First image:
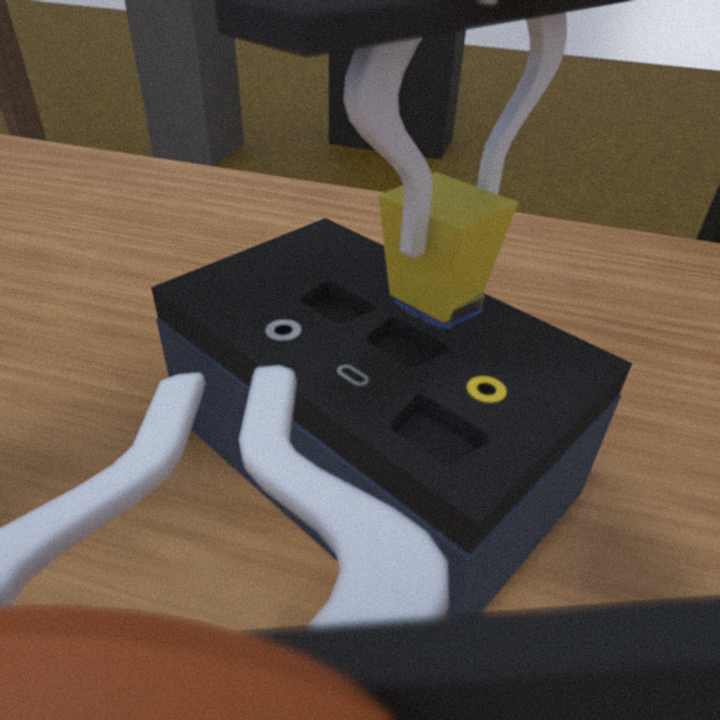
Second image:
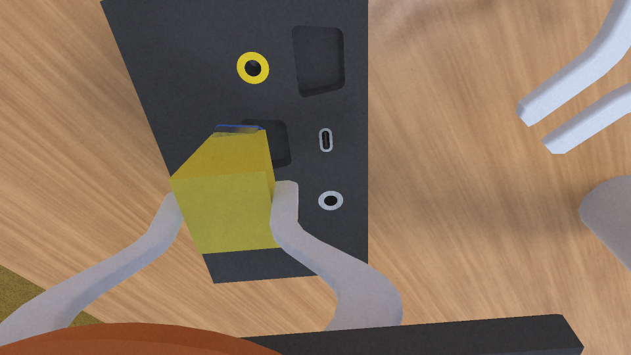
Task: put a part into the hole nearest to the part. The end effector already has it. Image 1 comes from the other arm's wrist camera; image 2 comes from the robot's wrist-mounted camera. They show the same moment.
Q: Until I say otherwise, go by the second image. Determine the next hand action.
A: Move the part 7.5 mm to the right and 3.0 mm away from the viewer. Then guide it straight in.
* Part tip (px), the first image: (433, 316)
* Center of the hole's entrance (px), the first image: (404, 342)
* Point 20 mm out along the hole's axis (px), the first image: (410, 288)
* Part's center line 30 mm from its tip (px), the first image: (444, 227)
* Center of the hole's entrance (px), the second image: (267, 145)
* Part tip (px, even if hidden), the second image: (247, 147)
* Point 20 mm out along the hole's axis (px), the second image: (263, 173)
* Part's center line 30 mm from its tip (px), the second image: (234, 197)
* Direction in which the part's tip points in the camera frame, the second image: [-0.03, -0.58, 0.82]
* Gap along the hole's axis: 9.8 mm
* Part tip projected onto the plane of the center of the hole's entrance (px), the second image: (250, 134)
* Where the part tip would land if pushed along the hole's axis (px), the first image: (429, 341)
